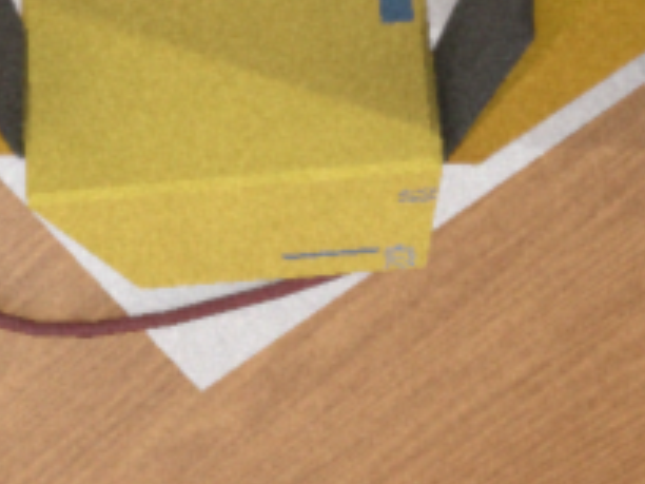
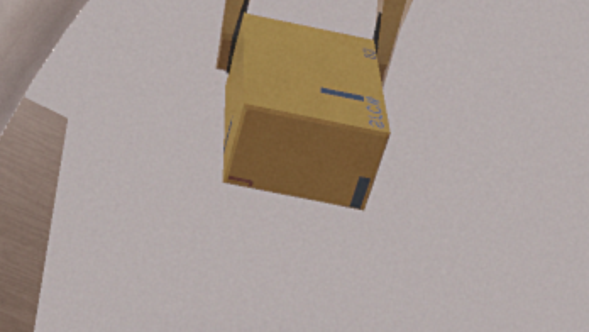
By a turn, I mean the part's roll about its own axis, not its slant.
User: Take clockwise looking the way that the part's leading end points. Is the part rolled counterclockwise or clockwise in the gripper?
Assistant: Counterclockwise
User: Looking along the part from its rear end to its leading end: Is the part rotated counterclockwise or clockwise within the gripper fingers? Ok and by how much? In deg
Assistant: 4 degrees counterclockwise
